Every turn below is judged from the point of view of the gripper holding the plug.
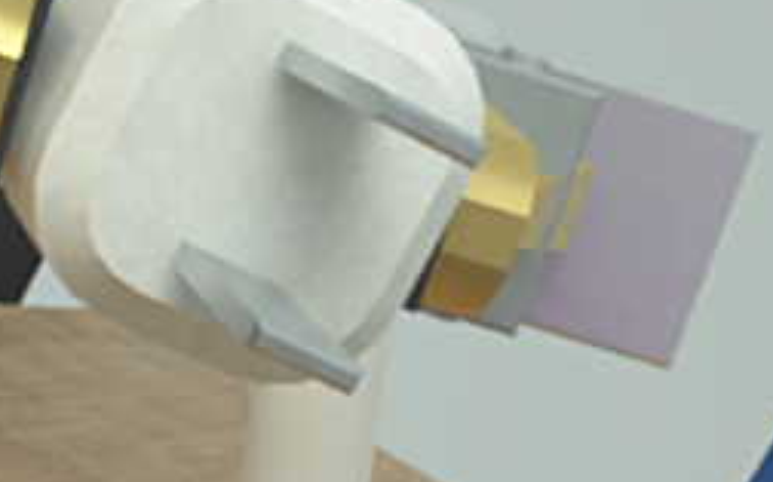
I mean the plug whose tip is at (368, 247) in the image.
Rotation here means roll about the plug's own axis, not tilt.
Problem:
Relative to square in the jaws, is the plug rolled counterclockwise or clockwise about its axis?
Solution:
Counterclockwise
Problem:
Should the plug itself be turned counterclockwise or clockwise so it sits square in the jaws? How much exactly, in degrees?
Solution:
9.7° clockwise
